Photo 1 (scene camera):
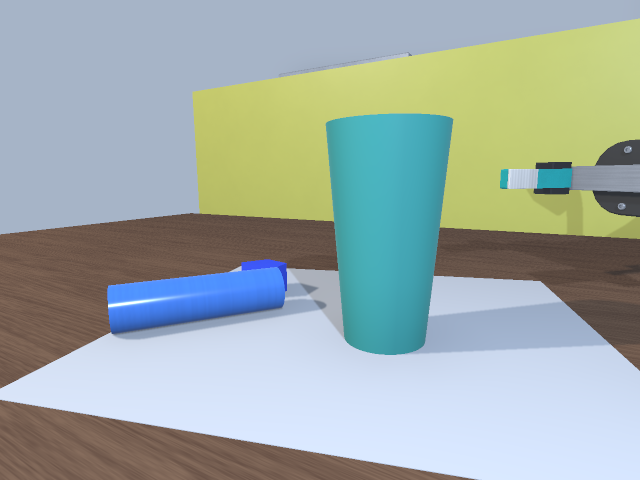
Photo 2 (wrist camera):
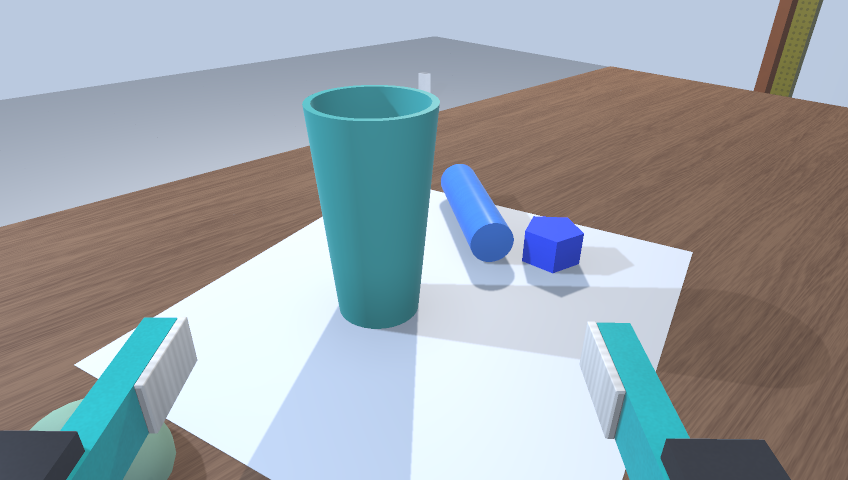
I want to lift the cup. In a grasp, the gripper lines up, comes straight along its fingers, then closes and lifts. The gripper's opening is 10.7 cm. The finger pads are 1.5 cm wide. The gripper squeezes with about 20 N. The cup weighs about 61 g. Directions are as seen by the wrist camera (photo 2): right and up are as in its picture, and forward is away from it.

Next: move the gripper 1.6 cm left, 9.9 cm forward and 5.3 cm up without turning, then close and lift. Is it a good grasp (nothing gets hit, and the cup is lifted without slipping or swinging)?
No

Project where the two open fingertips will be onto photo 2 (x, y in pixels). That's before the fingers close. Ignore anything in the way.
(248, 183) and (485, 185)

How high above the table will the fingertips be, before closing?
8.2 cm

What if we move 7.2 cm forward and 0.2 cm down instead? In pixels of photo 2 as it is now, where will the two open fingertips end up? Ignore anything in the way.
(267, 312) and (531, 315)

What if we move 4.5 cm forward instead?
(245, 315) and (546, 319)

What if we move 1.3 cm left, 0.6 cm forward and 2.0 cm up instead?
(155, 266) and (529, 270)

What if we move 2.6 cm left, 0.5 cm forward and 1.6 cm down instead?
(107, 391) and (485, 395)

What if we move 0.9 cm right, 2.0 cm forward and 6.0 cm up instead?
(249, 134) and (595, 138)

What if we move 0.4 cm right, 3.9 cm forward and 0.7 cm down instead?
(253, 339) and (563, 342)
